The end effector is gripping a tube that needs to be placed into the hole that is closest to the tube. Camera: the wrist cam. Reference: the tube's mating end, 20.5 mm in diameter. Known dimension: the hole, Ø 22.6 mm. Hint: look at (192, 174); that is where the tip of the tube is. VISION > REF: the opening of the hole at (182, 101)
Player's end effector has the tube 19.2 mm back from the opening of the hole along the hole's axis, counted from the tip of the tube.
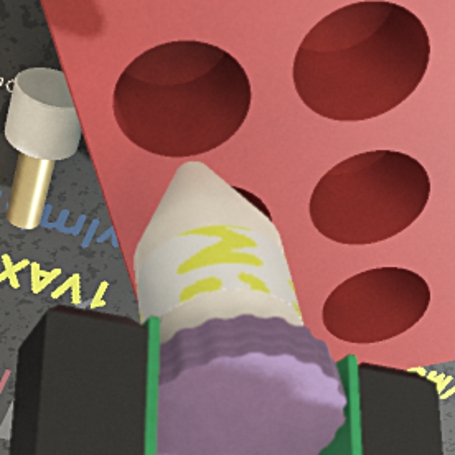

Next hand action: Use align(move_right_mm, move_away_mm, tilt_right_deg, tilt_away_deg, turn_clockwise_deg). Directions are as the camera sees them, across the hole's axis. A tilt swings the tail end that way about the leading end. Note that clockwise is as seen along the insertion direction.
align(0.5, 0.7, 0, 1, 0)

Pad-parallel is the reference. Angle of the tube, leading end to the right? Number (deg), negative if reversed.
0

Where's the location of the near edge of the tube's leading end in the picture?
(190, 161)

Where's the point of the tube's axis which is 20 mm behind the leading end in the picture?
(210, 266)

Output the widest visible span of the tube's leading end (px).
34 px

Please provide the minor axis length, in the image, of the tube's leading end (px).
27 px

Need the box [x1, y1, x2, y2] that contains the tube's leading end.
[175, 161, 209, 188]

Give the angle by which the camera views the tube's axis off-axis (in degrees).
39°

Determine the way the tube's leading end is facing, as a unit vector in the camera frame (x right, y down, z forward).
[-0.15, -0.73, 0.67]

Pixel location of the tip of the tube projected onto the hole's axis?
(196, 177)

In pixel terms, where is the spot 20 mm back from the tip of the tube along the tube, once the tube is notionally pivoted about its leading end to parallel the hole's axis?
(209, 268)

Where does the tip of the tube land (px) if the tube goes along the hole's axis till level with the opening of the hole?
(178, 98)

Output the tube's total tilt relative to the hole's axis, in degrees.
1°
